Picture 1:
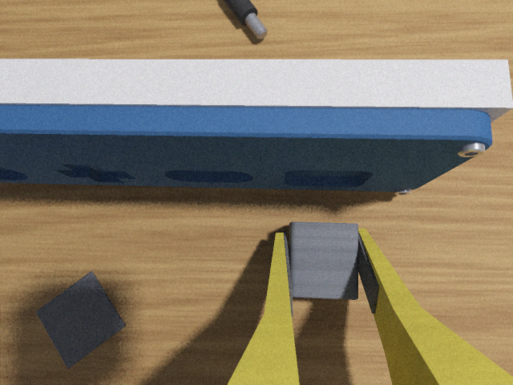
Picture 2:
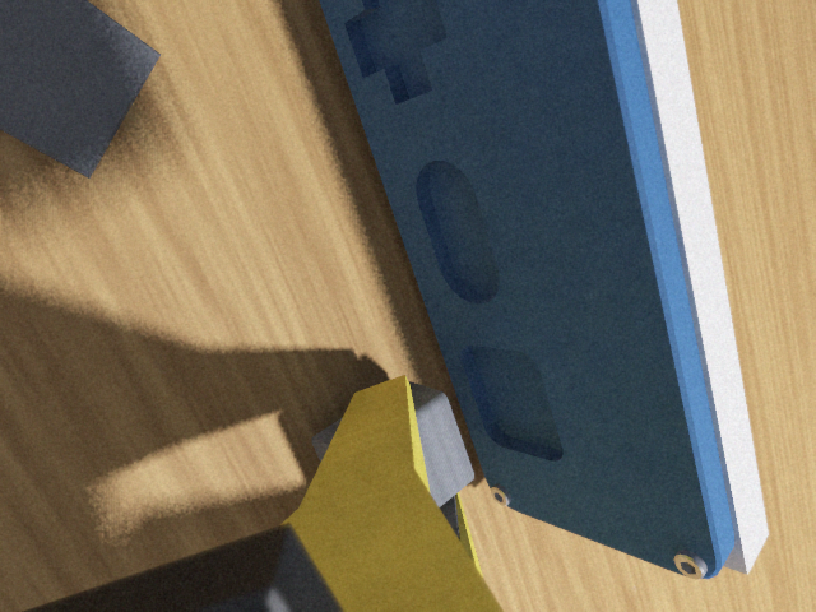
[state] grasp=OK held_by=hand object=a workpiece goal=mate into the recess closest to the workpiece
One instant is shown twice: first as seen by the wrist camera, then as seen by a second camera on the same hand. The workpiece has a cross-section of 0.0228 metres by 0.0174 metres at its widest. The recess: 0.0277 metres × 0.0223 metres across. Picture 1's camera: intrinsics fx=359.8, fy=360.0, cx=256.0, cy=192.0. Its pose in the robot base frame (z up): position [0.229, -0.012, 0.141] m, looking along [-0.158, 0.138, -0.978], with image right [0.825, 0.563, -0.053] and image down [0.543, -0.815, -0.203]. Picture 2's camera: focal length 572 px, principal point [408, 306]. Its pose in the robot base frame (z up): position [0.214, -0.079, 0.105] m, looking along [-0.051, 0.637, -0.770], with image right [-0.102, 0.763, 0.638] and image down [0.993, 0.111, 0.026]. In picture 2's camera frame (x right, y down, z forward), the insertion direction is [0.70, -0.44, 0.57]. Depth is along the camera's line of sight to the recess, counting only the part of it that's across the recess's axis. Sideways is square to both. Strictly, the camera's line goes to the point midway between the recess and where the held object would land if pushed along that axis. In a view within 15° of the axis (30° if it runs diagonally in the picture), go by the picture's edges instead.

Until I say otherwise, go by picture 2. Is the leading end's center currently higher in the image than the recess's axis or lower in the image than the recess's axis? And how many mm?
Higher, 6.2 mm
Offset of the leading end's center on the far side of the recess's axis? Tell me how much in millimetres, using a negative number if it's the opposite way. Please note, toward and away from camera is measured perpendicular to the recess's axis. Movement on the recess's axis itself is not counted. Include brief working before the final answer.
Picture 2: leading end at [437, 427], recess at [509, 402]
Picture 1: leading end at [321, 223], recess at [325, 179]
Let g be the gap along the axis, d the offset away from picture 2's camera, and s the offset downward in picture 2
s ≈ -6.2 mm
In picture 2 it looks 15.7 mm out along the axis: 0.8 g + 0.6 d + 0.02 s = 15.7
In picture 1 it looks 15.6 mm out along the axis: 0.97 g + 0.21 d - 0.11 s = 15.6
Solving: g = 13.6 mm, d = 8.2 mm
Answer: 8.2
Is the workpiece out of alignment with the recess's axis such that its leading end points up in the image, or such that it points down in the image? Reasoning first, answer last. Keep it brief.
Leading end at [437, 427]
10 mm back along its center line: [403, 452]
If it were straight, that would be at [405, 453]
The difference has a component of 2.7 px up in the image
At about 4.76 px/mm, that's 2.7 / 4.76 = 0.6 mm
Its rear end leans asin(0.6 / 10) = 3° that way, so its leading end points down in the image
Answer: Down
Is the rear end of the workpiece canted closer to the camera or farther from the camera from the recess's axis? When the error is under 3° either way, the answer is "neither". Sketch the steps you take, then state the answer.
If it were straight, the workpiece would be seen about 60° from end-on
It's seen about 65° from end-on
Its rear end leans 65 - 60 = 5° farther from the camera, so its leading end points closer to the camera
Answer: Farther
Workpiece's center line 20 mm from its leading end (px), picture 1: [321, 280]
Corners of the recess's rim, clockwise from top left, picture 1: [285, 169], [376, 171], [359, 187], [283, 185]
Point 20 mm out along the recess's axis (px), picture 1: [325, 238]
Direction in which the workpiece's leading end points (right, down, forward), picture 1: [0.03, -0.99, 0.11]
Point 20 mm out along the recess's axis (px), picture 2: [450, 455]
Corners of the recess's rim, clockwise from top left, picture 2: [456, 344], [534, 352], [567, 465], [489, 443]
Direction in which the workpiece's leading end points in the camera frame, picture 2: [0.76, -0.43, 0.49]
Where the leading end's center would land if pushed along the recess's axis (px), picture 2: [475, 395]
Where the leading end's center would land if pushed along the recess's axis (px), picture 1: [321, 186]
